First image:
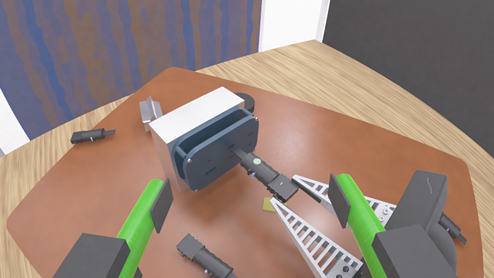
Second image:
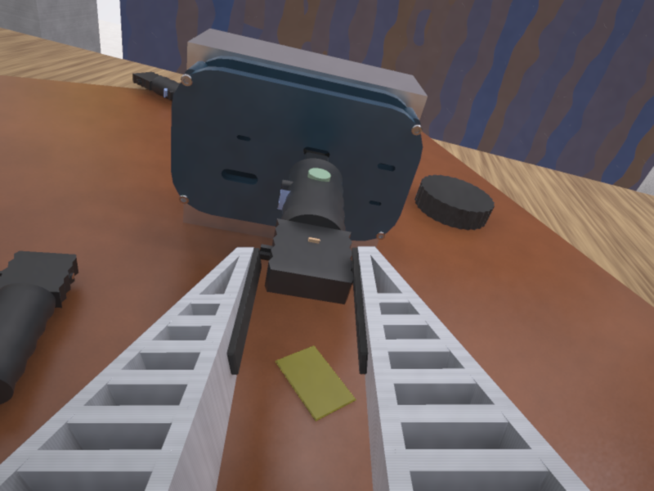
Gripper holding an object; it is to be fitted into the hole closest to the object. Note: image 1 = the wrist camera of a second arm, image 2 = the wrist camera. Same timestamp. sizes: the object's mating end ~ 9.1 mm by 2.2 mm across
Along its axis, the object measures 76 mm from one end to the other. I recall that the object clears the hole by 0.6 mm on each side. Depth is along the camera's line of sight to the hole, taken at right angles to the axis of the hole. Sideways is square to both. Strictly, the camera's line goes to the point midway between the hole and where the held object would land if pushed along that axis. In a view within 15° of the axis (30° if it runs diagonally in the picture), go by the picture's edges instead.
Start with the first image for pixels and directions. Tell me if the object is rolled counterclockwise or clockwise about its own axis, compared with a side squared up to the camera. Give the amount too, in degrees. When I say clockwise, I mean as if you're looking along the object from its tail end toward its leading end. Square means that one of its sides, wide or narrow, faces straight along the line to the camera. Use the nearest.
Unclear from this view: somewhere between 61 deg clockwise and 10 deg clockwise. I'd look again from closer, or from another side.
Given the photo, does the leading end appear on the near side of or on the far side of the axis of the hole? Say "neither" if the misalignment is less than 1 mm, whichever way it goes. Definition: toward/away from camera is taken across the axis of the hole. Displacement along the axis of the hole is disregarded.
neither
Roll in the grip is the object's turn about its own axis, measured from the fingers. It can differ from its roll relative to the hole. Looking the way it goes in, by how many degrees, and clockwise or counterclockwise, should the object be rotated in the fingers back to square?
It should be rotated 13° counterclockwise back to square.
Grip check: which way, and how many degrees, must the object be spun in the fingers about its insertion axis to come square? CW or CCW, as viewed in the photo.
CCW 13°
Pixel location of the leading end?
[233, 148]
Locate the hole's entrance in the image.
[231, 146]
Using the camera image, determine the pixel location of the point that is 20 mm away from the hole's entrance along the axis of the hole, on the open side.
[245, 157]
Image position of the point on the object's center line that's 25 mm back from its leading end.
[250, 162]
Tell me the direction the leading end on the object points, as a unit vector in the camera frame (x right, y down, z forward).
[-0.70, -0.53, 0.49]
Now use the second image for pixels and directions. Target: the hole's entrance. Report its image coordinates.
[316, 153]
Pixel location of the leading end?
[317, 156]
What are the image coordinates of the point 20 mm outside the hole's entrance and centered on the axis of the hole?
[314, 175]
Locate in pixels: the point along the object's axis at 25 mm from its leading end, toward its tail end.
[315, 186]
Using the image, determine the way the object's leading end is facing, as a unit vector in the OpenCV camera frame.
[0.00, -0.56, 0.83]
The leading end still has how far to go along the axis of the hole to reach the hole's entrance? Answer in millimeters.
3 mm
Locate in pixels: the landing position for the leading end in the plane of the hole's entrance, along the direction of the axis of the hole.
[317, 153]
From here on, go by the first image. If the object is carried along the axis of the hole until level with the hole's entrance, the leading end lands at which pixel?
[231, 146]
